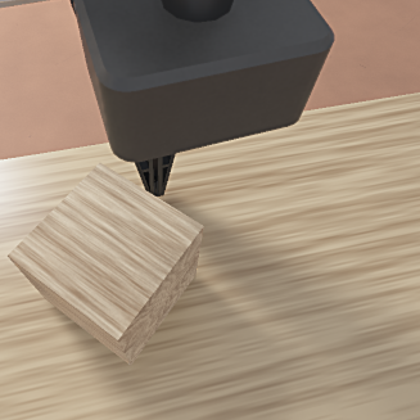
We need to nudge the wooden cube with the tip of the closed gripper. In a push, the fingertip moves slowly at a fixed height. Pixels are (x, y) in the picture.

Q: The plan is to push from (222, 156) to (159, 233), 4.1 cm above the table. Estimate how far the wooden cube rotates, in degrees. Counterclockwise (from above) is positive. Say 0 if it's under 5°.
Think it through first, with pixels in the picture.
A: In the picture, it goes mostly down.
The center of mass is at (115, 266). Projected to the push's height, it's at (112, 254).
The push's line passes right of the center of mass.
Pushing down, right of the center of mass, turns it clockwise.
Answer: -14
